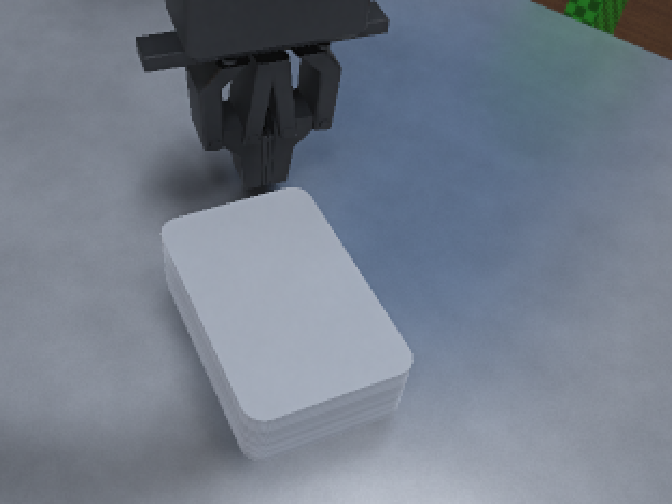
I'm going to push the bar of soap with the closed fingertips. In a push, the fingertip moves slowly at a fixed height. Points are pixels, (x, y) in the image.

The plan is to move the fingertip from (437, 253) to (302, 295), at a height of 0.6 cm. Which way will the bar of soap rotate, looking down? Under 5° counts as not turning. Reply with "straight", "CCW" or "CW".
CCW
